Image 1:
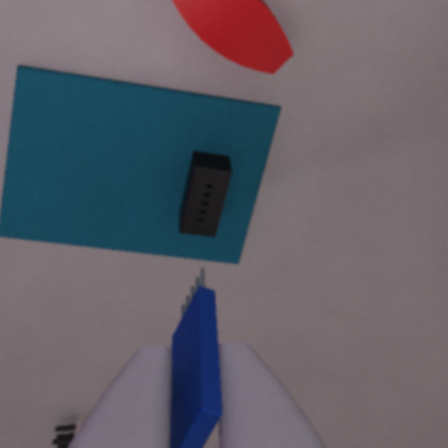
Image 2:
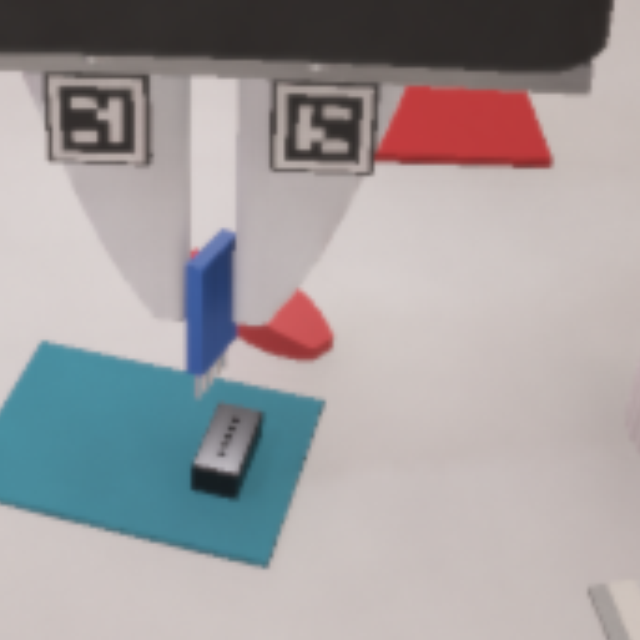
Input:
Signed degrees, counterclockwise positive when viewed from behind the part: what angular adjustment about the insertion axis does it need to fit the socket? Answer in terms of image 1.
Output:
+12.5

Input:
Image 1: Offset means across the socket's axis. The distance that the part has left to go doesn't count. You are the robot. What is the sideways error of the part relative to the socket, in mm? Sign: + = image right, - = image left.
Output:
-4 mm

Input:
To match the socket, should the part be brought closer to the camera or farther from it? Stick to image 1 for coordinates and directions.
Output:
Closer

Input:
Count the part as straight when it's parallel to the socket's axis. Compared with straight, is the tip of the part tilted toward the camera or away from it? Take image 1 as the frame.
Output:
The tip is tilted 2.1° away from the camera.

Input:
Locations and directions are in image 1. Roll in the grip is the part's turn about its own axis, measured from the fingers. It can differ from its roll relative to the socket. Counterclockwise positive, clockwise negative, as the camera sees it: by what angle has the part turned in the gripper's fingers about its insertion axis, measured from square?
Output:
-24.2°

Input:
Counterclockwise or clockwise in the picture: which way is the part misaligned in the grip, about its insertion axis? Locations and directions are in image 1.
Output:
clockwise

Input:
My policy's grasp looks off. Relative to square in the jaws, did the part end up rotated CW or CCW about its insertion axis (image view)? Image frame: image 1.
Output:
CW
